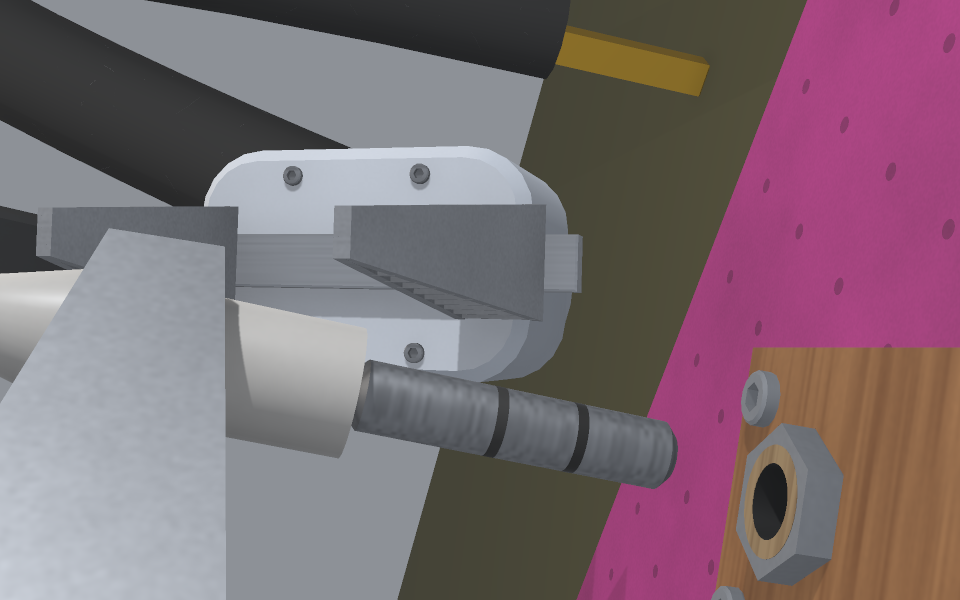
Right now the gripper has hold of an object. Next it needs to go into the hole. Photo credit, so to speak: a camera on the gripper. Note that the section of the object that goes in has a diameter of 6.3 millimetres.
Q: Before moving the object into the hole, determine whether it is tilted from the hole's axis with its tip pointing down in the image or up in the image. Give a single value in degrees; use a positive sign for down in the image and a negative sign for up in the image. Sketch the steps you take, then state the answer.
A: Tip at [667, 456]
50 mm back along its center line: [117, 345]
If it were straight, that would be at [116, 364]
The difference has a component of 18.7 px up in the image
At about 11.9 px/mm, that's 18.7 / 11.9 = 1.6 mm
Its tail end leans asin(1.6 / 50) = 2° that way, so its tip points down in the image
=> 2
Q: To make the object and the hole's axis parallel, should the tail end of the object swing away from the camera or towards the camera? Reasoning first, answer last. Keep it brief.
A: Tip at [667, 456]
50 mm back along its center line: [117, 345]
If it were straight, that would be at [116, 364]
The difference has a component of 3.3 px towards the camera
At about 1.7 px/mm, that's 3.3 / 1.7 = 1.9 mm
Its tail end leans asin(1.9 / 50) = 2° that way, so its tip points away from the camera
=> Away
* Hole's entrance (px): [769, 501]
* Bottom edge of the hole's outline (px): [764, 539]
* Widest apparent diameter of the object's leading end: 48 px
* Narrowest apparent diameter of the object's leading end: 19 px
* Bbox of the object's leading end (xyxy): [657, 433, 677, 480]
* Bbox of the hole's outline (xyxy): [752, 463, 788, 540]
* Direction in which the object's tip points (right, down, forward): [0.96, 0.22, 0.20]
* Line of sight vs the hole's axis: 64°
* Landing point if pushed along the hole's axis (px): [765, 473]
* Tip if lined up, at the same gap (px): [670, 485]
